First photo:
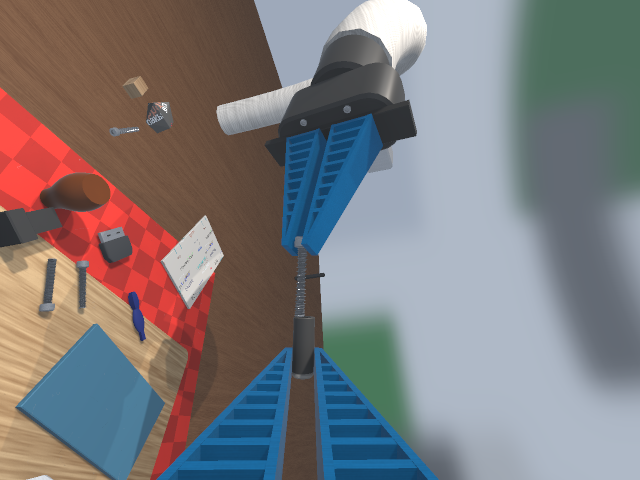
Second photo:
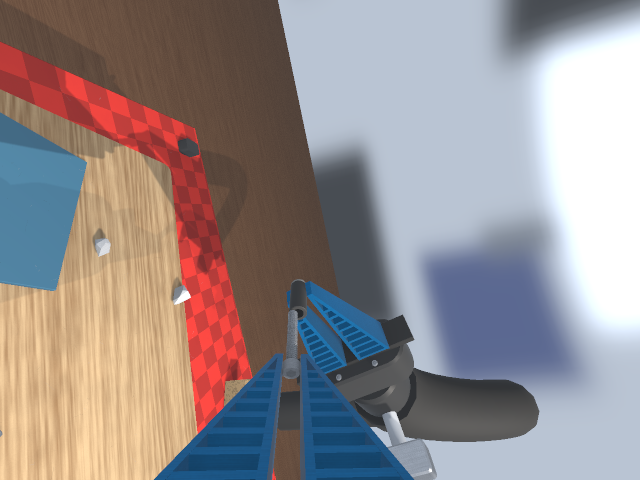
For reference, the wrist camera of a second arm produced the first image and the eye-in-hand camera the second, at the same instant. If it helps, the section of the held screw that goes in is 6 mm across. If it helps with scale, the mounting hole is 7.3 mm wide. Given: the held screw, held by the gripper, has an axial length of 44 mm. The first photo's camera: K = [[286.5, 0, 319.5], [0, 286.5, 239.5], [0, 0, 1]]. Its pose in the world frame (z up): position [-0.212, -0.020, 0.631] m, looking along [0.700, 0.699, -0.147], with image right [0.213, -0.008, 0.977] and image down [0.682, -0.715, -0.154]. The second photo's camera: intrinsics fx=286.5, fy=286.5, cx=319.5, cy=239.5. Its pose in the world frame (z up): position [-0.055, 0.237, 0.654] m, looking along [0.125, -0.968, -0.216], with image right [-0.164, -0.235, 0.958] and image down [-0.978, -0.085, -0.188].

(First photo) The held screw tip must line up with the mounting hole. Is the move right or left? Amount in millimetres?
right, 3 mm

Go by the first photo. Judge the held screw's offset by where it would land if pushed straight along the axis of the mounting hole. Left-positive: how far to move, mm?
-3 mm

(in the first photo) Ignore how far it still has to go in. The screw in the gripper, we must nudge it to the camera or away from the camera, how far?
To the camera, 2 mm.
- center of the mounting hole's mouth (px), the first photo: (304, 316)
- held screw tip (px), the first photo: (299, 316)
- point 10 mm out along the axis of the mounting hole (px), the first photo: (304, 298)
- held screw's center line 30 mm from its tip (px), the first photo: (302, 261)
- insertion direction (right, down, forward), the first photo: [-0.02, 0.99, -0.15]
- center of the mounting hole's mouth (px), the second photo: (298, 313)
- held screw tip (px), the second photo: (292, 313)
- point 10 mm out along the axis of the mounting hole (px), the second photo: (297, 324)
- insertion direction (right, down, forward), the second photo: [-0.05, -0.46, 0.89]
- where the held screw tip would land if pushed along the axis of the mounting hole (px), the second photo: (292, 313)
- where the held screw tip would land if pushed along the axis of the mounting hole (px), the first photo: (299, 316)
